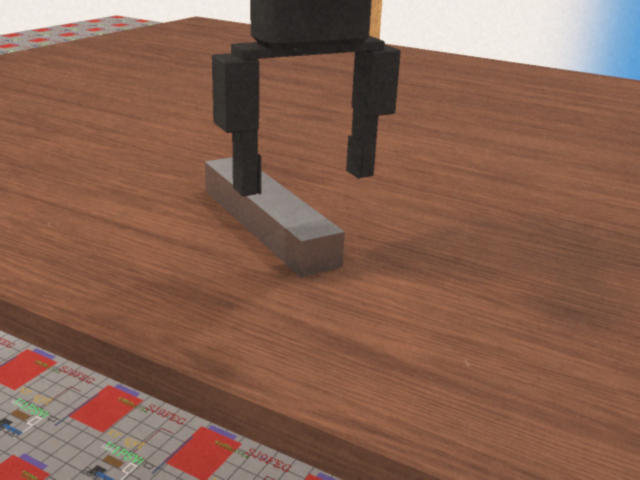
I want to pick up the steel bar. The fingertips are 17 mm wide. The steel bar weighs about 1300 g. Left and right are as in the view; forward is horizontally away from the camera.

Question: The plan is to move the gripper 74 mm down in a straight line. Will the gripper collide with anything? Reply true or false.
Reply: true
